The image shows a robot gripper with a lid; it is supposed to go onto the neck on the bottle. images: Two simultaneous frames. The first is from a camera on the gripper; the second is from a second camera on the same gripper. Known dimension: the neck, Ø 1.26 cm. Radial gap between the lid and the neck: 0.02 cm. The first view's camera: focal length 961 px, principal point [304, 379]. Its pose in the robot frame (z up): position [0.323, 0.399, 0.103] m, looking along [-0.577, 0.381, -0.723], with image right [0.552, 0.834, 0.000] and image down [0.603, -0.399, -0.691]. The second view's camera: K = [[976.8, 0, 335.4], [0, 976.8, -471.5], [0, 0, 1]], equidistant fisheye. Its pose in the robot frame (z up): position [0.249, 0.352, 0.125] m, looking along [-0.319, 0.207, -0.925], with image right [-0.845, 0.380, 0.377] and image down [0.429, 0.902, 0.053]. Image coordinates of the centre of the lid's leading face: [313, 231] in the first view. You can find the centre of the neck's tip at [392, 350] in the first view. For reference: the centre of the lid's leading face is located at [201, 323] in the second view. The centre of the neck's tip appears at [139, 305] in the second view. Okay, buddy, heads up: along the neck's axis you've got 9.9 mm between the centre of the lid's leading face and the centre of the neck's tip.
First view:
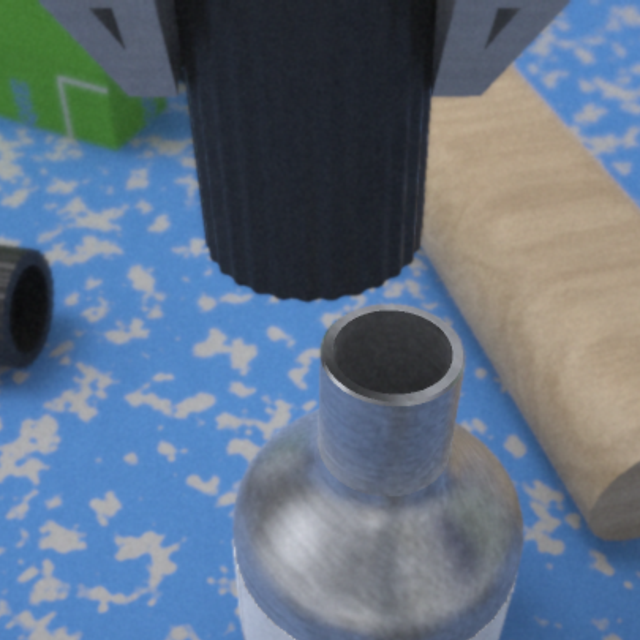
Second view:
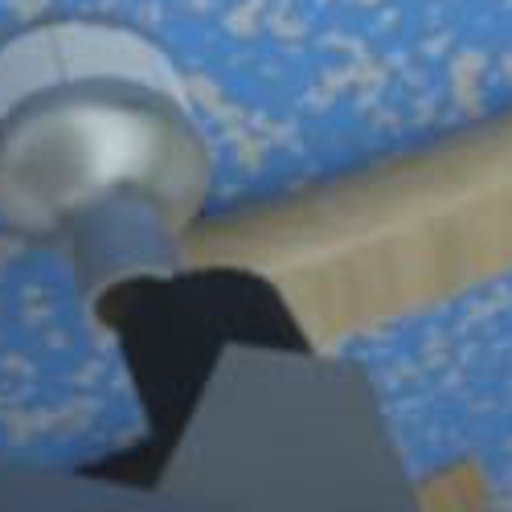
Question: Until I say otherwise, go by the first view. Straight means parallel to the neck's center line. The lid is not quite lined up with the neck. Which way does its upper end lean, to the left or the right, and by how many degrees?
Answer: To the left, 2°

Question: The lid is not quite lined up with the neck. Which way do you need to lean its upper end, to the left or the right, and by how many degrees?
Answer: To the right, 2°

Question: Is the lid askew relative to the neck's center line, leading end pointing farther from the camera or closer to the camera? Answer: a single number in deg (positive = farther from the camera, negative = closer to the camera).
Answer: -1

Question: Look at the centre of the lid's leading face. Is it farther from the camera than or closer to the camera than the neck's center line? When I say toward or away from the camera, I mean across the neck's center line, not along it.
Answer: Farther

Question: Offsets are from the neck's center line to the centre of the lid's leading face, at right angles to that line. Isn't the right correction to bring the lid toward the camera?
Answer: Yes
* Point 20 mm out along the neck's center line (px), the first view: [411, 149]
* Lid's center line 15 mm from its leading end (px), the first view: [308, 57]
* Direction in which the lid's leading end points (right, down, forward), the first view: [0.03, 0.71, 0.71]
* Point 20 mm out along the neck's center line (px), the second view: [187, 436]
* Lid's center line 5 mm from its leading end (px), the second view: [216, 356]
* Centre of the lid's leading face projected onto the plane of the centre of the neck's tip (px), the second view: [176, 262]
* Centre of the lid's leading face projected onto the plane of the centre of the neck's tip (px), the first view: [313, 320]

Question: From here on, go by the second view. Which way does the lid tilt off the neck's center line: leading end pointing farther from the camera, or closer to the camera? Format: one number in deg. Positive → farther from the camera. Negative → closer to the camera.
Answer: 1

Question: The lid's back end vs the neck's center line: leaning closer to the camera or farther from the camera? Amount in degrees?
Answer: Closer, 1 degree

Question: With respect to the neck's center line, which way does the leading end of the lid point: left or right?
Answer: Left

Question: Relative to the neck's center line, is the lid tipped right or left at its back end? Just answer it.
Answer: Right
